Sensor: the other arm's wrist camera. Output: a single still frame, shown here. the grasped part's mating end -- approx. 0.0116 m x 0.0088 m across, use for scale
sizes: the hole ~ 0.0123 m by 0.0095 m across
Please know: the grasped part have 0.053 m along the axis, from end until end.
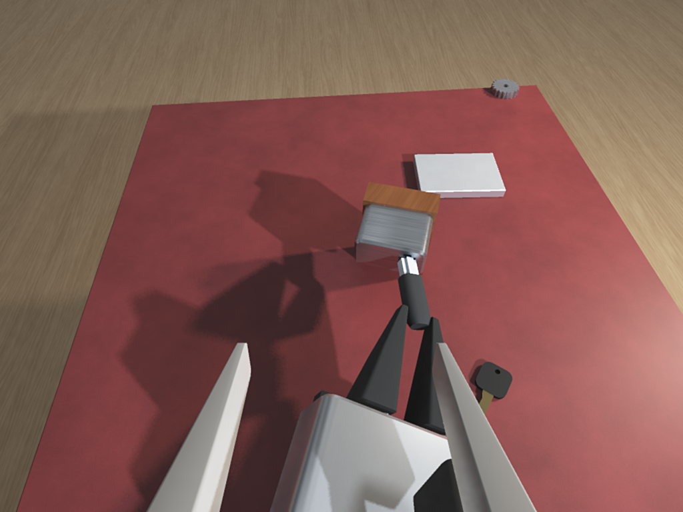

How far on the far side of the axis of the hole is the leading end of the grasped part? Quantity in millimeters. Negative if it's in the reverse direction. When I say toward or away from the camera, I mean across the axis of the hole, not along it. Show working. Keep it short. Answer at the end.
Tip at (406, 261), hole at (406, 259)
Gap along the axis ≈ 2.1 mm
Pushed straight in, it lands at (406, 259)
Its miss has a component of 0.1 px towards the camera
Scale that way ≈ 0.82 px/mm
Offset = 0.1 / 0.82 = 0.1 mm
Answer: -0.1

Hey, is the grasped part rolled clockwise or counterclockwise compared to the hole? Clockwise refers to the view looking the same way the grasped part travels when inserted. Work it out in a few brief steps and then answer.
Across its tip, its midline runs from (399, 260) to (413, 262)
Matched to the hole, that would run from (398, 261) to (414, 260)
So it's rolled about 21° clockwise
Answer: clockwise

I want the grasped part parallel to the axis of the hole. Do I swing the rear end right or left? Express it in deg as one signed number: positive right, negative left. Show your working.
Tip at (406, 261)
50 mm back along its center line: (418, 322)
If it were straight, that would be at (394, 320)
The difference has a component of 24.2 px right
At about 1.53 px/mm, that's 24.2 / 1.53 = 15.8 mm
Its rear end leans asin(15.8 / 50) = 18° that way, so its tip points left
Answer: -18

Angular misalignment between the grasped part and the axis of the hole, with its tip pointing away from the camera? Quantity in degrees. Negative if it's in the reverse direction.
-1
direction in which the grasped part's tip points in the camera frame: [-0.07, -0.81, 0.59]
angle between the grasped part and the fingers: 18°
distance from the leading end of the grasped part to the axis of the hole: 0.2 mm
